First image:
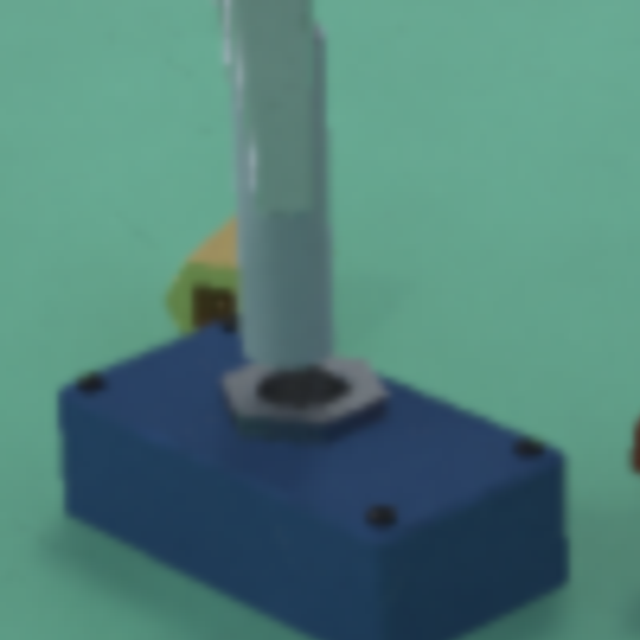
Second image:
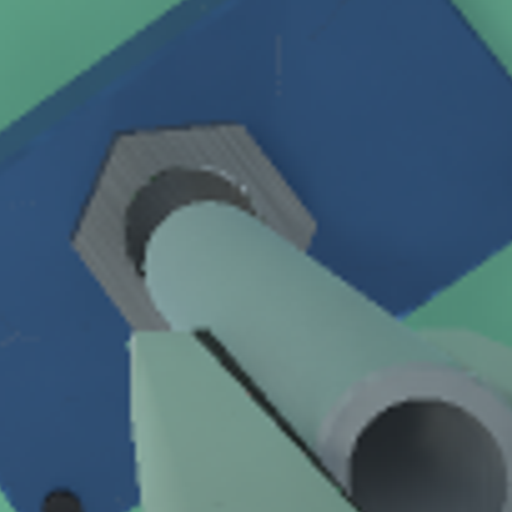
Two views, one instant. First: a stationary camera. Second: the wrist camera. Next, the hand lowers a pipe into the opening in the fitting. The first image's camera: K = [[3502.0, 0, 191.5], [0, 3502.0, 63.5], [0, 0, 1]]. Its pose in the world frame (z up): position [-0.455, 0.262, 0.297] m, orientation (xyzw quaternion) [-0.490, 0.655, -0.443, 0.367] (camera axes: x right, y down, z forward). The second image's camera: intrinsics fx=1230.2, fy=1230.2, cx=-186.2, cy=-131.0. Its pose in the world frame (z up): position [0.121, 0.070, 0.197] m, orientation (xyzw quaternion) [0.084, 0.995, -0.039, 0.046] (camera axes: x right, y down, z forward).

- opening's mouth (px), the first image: (303, 386)
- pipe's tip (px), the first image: (288, 347)
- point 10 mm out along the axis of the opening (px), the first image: (301, 335)
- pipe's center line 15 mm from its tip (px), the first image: (285, 271)
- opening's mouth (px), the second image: (193, 235)
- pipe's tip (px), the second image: (212, 269)
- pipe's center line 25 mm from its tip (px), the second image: (276, 331)
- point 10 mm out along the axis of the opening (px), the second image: (210, 253)
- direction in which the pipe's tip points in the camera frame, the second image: [0.06, 0.07, 1.00]
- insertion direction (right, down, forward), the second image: [0.10, 0.07, 0.99]
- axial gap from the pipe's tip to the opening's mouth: 8.0 mm
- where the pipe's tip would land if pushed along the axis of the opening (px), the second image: (198, 254)
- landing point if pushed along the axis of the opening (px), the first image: (290, 388)
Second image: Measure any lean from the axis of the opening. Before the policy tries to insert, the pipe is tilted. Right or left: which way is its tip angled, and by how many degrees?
Left, 2 degrees
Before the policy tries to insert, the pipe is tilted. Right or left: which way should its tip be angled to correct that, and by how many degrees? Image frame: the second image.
Right, 2 degrees
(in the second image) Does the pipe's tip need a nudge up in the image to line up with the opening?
yes
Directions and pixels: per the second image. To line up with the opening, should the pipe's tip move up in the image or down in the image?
up
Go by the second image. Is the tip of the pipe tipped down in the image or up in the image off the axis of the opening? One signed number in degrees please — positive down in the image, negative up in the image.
0
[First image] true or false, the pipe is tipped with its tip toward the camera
false
